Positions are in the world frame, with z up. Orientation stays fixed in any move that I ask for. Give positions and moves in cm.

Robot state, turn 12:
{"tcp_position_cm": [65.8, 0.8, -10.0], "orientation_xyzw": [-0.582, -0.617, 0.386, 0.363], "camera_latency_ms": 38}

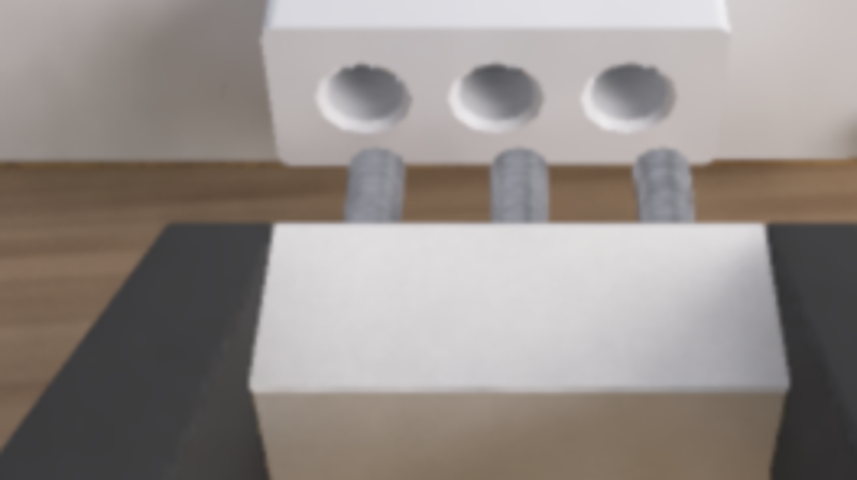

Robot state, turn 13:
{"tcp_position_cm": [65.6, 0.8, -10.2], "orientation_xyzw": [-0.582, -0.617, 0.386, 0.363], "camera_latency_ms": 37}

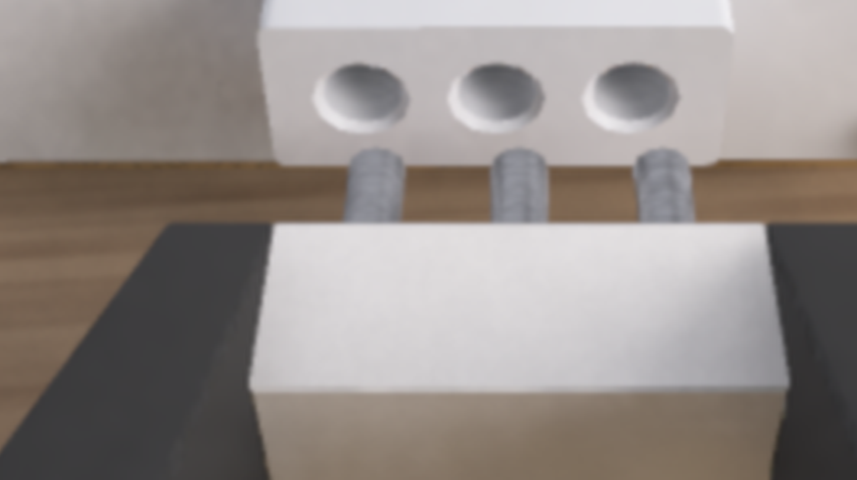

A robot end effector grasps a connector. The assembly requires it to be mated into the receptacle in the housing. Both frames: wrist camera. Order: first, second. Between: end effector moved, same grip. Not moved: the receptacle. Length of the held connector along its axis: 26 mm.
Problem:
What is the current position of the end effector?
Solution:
[65.6, 0.8, -10.2]
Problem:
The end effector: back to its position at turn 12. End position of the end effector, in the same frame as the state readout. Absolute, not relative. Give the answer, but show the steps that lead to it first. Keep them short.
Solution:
Now at [65.6, 0.8, -10.2]
Move by [0.2, 0.0, 0.2]
x: 65.6 + 0.2 = 65.8
y: 0.8 + 0.0 = 0.8
z: -10.2 + 0.2 = -10.0
Answer: [65.8, 0.8, -10.0]
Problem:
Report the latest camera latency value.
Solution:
37 ms
